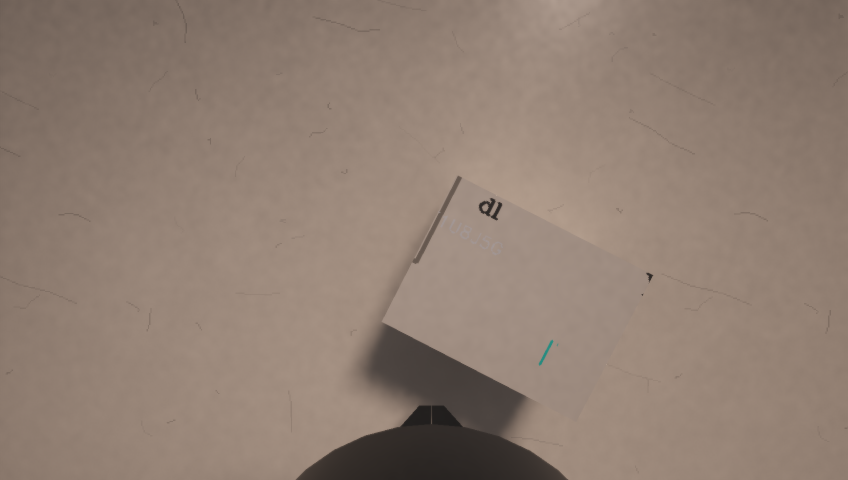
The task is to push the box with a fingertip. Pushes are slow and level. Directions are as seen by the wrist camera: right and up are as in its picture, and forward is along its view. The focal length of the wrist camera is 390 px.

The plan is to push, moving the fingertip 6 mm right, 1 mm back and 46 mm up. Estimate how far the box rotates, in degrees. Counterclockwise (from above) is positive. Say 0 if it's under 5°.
-26
